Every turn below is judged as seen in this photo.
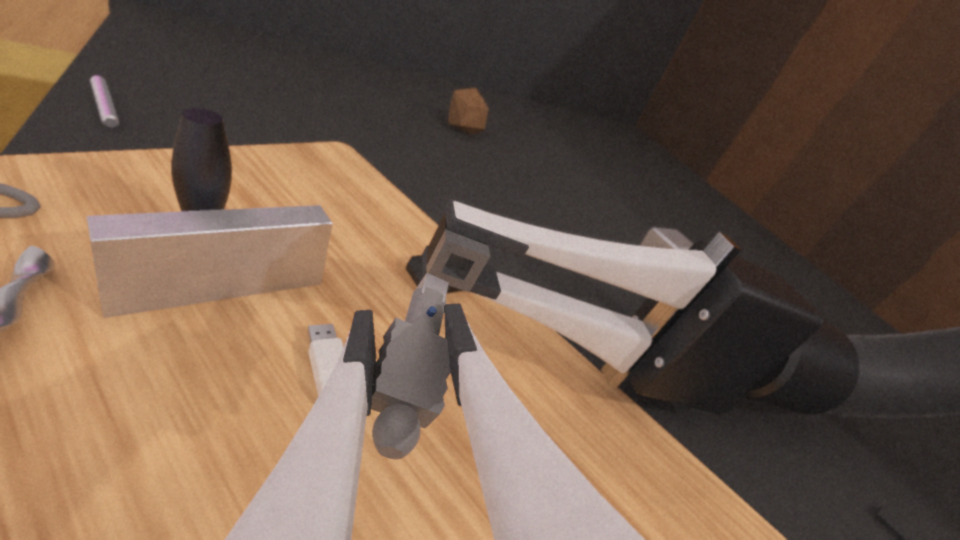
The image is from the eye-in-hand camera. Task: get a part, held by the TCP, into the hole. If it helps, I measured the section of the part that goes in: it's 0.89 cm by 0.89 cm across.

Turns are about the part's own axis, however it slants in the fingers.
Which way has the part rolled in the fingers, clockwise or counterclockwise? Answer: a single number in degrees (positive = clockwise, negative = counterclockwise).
25
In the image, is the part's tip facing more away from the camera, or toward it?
away
